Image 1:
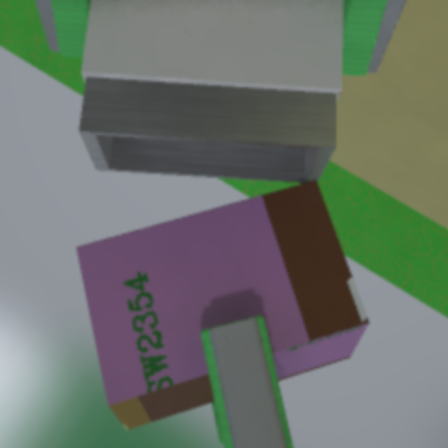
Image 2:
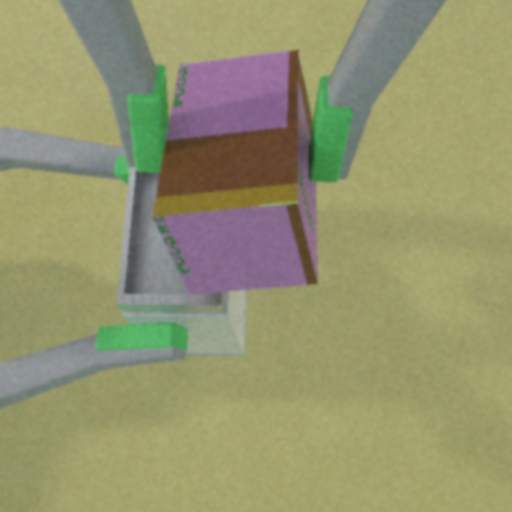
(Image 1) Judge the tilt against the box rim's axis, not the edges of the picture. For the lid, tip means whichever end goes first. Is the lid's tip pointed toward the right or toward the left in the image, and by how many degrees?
Toward the left, 19.1°

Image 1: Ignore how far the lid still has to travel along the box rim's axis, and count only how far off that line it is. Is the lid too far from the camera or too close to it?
Too far from the camera, by 25 mm.

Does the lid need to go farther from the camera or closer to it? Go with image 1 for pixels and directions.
Closer to the camera, by 25 mm.

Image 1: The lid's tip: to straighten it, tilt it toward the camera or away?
Toward, by 10.1°.
